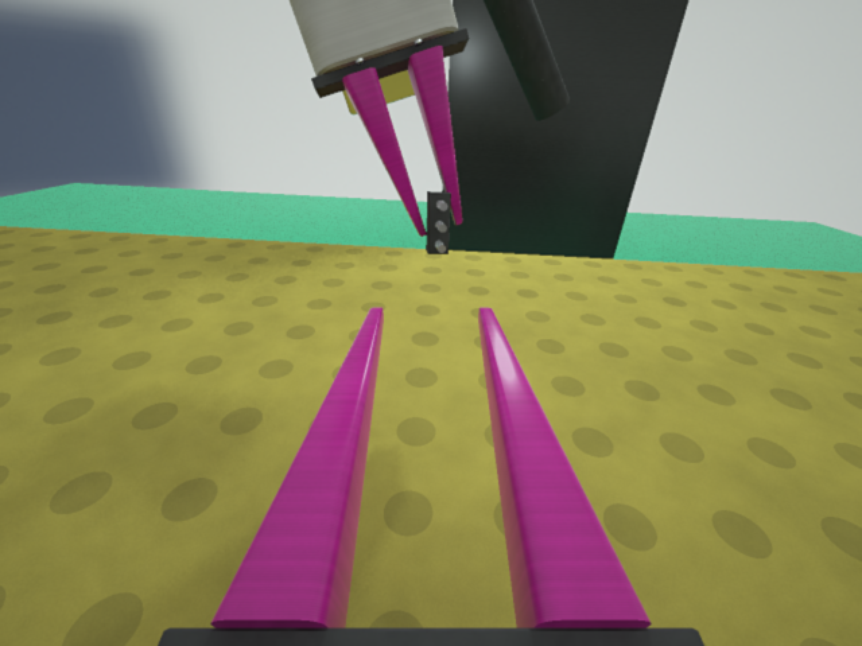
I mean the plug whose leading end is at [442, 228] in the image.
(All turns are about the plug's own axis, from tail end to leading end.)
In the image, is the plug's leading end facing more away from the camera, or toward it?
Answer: Toward
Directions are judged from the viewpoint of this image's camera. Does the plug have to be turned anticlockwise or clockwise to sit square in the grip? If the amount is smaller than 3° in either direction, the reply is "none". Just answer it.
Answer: Anticlockwise
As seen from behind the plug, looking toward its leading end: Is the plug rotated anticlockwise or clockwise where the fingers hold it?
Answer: Anticlockwise
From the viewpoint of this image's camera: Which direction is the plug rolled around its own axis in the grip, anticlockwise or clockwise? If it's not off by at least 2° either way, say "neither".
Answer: Clockwise
